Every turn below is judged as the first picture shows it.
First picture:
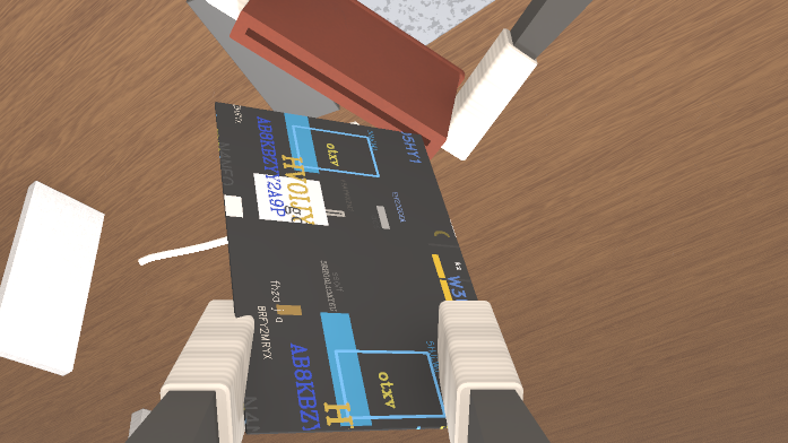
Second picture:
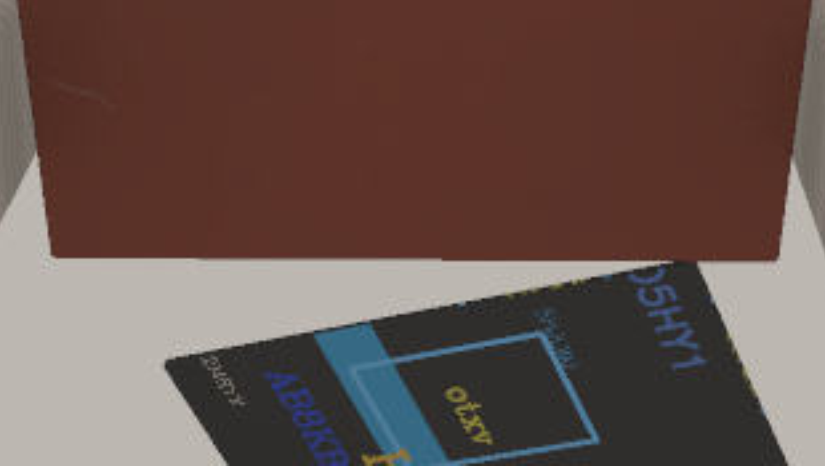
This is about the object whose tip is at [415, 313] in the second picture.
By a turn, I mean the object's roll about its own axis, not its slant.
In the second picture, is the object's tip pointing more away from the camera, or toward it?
Toward
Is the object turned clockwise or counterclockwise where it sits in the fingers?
Clockwise
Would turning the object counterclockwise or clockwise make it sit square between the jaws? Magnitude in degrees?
19.6° counterclockwise
